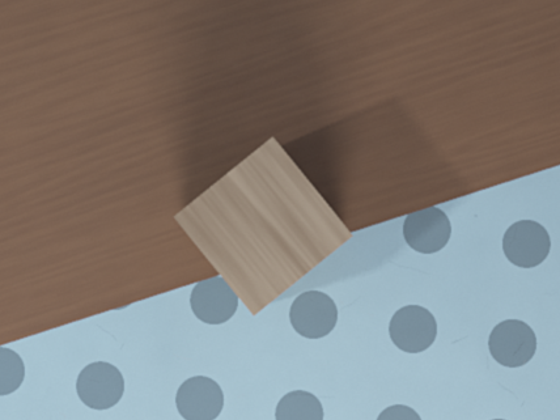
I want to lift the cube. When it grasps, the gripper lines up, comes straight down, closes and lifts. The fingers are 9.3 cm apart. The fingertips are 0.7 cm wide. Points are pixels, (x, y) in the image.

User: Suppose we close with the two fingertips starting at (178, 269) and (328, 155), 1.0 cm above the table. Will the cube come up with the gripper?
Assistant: Yes
